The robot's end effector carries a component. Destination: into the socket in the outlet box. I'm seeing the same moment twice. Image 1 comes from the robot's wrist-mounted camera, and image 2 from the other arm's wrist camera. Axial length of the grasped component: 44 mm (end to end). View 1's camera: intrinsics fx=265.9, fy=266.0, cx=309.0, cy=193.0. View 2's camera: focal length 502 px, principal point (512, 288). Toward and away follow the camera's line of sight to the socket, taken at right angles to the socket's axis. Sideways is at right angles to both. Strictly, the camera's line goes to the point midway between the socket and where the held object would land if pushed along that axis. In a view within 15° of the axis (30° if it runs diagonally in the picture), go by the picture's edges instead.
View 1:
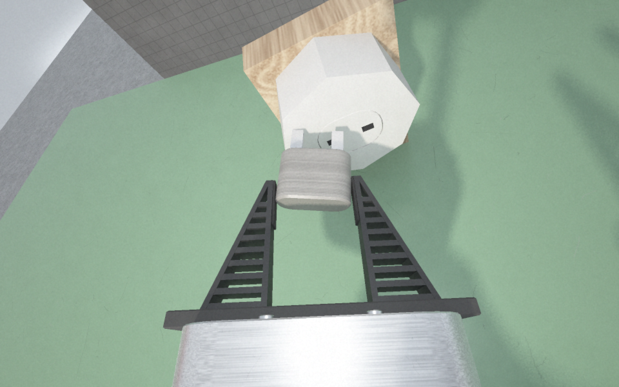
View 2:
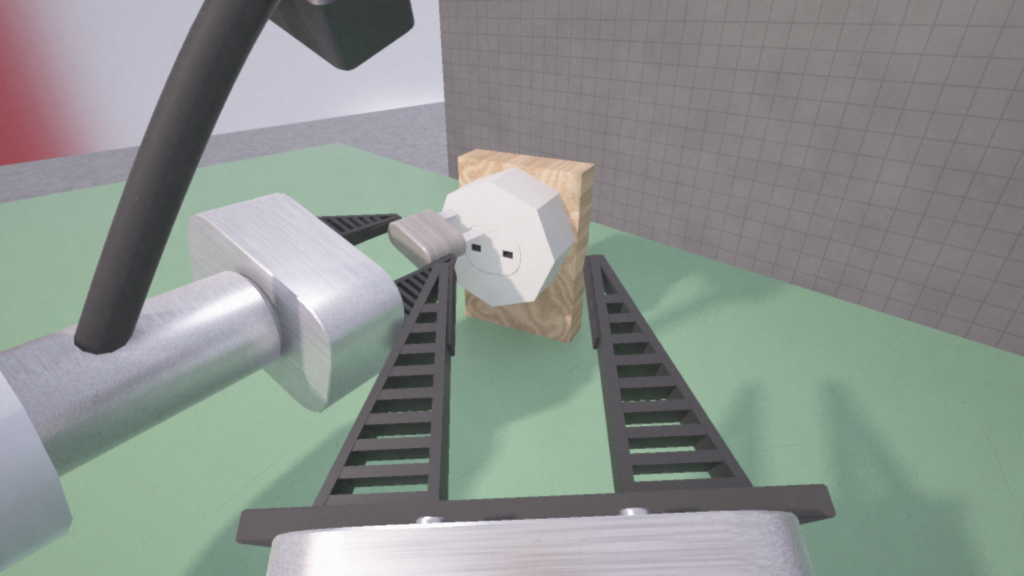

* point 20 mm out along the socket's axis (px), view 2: (475, 263)
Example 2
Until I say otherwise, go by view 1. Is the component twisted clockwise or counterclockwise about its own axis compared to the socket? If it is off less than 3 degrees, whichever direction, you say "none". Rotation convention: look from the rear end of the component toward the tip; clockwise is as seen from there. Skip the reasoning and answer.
clockwise
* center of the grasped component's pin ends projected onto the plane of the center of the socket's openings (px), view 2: (468, 221)
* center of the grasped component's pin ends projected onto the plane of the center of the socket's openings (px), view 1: (316, 127)
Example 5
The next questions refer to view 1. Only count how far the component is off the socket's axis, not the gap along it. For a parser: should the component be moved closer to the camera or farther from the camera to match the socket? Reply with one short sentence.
It should be moved farther from the camera.
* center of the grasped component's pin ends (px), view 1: (317, 132)
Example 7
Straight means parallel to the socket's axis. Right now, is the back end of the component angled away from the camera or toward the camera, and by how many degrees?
Away from the camera, 3 degrees
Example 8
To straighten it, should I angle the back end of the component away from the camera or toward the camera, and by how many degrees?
Toward the camera, 3 degrees
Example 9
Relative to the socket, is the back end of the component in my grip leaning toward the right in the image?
No
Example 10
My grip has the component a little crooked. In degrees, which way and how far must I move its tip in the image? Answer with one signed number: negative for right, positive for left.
15°
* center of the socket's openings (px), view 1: (350, 134)
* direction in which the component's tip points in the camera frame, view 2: [0.66, -0.38, 0.65]
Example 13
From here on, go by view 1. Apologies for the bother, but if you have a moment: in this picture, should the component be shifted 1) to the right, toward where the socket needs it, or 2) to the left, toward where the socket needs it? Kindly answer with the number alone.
1
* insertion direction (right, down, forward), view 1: [-0.17, -0.84, 0.52]
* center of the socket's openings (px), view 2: (491, 251)
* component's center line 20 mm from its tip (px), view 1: (315, 162)
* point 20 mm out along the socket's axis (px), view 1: (359, 160)
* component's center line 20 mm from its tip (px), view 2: (440, 233)
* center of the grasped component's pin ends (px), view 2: (465, 223)
